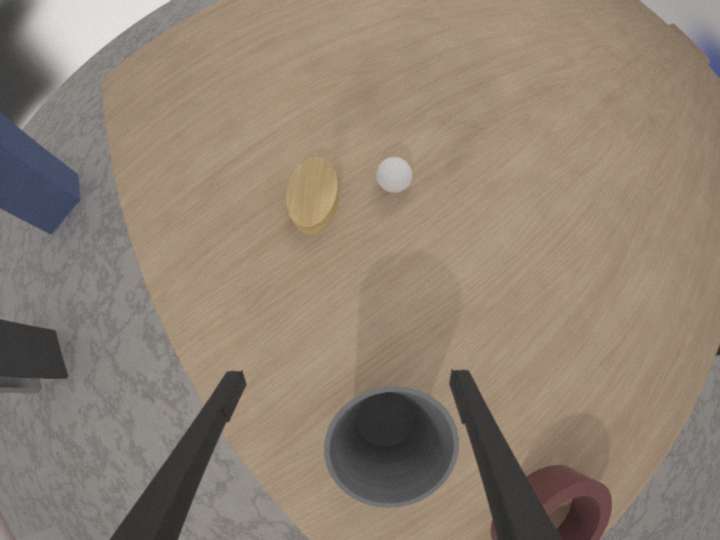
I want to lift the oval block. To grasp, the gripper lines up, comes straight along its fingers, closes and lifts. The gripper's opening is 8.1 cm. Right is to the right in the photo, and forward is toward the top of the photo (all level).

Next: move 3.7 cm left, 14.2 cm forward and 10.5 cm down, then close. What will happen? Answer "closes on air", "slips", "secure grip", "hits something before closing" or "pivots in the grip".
slips
